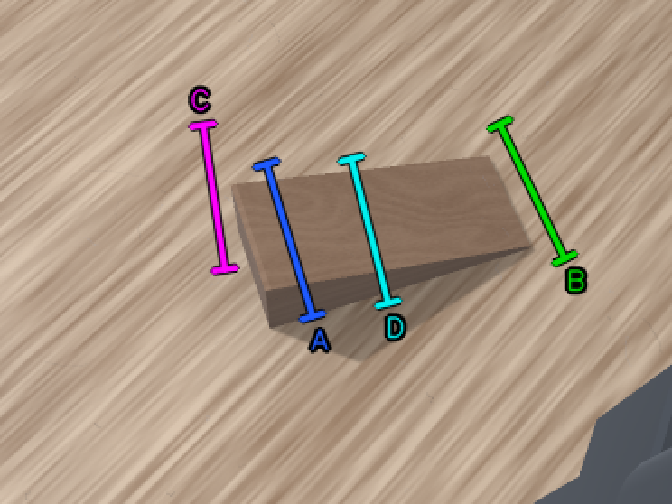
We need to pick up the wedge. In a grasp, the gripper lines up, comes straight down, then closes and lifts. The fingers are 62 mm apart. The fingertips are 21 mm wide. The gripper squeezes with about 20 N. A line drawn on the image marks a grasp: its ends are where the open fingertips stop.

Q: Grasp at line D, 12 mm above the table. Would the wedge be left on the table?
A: No.
